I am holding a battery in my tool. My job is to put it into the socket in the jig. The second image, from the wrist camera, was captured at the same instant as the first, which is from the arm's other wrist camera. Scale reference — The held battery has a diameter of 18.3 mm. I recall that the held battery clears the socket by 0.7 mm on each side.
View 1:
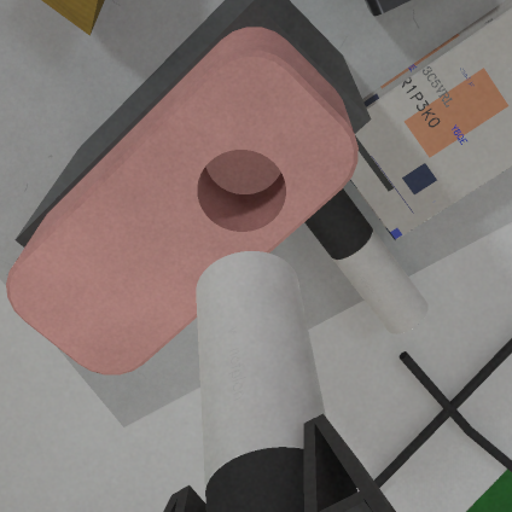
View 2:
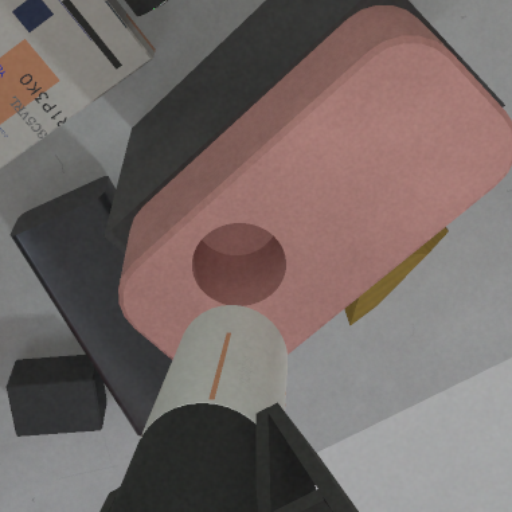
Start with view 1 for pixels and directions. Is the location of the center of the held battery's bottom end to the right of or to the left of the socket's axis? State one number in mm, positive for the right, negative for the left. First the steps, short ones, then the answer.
Leading end at (247, 288), socket at (241, 191)
Gap along the axis ≈ 36.2 mm
Pushed straight in, it lands at (251, 205)
Its miss has a component of 10.3 px to the right
Scale that way ≈ 4.51 px/mm
Offset = 10.3 / 4.51 = 2.3 mm
=> 2.3
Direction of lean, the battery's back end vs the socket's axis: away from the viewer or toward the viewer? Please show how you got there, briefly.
If it were straight, the battery would be seen about 30° from end-on
It's seen about 45° from end-on
Its back end leans 45 - 30 = 15° away from the viewer, so its leading end points toward the viewer
=> Away
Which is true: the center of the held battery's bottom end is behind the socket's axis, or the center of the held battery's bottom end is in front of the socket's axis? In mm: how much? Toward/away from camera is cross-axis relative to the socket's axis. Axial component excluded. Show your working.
View 1: leading end at (247, 288), socket at (241, 191)
View 2: leading end at (233, 357), socket at (239, 265)
Let g be the gap along the axis, d the offset away from view 1's camera, and s the offset to the right in view 1
s ≈ 2.3 mm
In view 1 it looks 17.0 mm out along the axis: 0.39 g + 0.92 d - 0.02 s = 17.0
In view 2 it looks 15.1 mm out along the axis: 0.5 g - 0.86 d - 0.11 s = 15.1
Solving: g = 36.2 mm, d = 3.2 mm
=> 3.2 mm behind
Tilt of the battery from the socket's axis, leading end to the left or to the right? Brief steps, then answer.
Leading end at (247, 288)
30 mm back along its center line: (265, 435)
If it were straight, that would be at (242, 396)
The difference has a component of 26.2 px to the right
At about 7.0 px/mm, that's 26.2 / 7.0 = 3.7 mm
Its back end leans asin(3.7 / 30) = 7° that way, so its leading end points to the left
=> Left
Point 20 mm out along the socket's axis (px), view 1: (238, 230)
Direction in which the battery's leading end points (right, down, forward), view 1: [-0.11, -0.56, 0.82]
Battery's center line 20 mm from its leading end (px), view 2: (221, 410)
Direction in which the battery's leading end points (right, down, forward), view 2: [0.11, -0.08, 0.99]
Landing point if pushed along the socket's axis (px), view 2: (229, 250)
